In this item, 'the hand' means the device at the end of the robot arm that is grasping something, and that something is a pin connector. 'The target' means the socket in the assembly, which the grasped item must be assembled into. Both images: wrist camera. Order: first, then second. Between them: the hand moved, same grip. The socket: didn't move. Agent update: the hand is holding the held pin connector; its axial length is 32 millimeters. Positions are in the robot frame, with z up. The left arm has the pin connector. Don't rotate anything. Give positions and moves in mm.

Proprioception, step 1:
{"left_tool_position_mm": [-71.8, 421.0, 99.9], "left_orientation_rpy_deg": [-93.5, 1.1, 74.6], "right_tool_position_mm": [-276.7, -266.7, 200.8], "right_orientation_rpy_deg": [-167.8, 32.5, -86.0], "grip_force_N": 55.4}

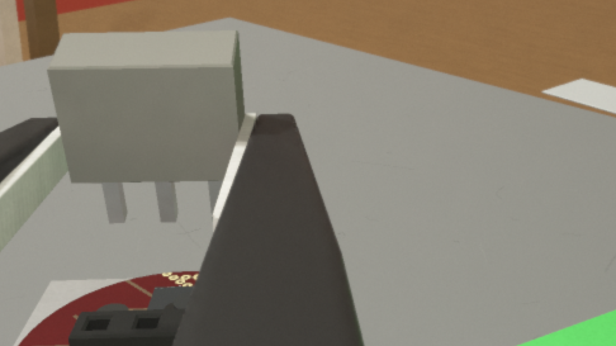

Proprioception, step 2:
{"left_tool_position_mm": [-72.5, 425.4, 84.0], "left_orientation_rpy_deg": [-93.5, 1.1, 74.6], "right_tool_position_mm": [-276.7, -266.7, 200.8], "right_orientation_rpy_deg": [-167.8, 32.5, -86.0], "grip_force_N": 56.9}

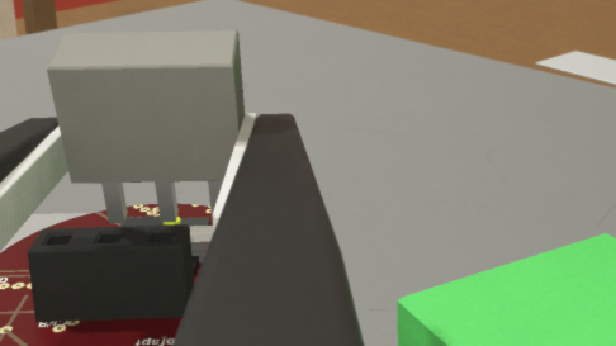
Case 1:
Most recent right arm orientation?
[-167.8, 32.5, -86.0]

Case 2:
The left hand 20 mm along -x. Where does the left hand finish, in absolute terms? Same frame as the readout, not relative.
[-92.5, 425.4, 84.0]
